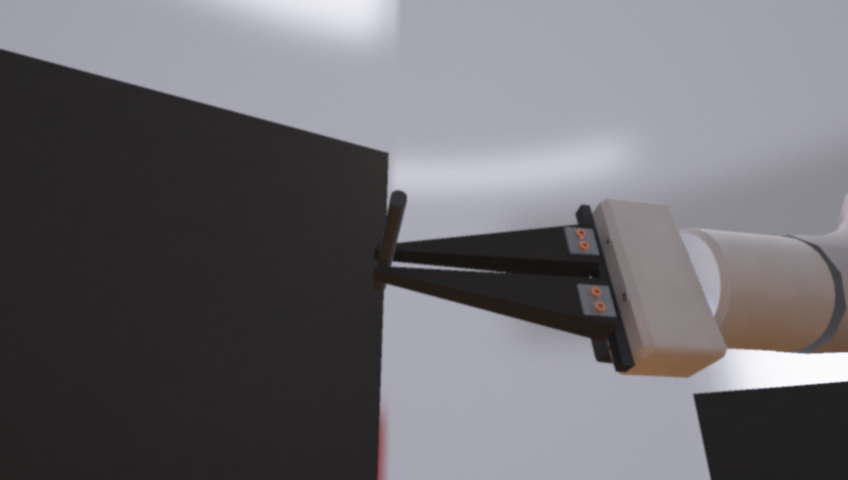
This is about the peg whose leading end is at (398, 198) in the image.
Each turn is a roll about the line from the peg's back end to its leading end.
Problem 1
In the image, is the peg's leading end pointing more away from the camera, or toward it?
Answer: Toward
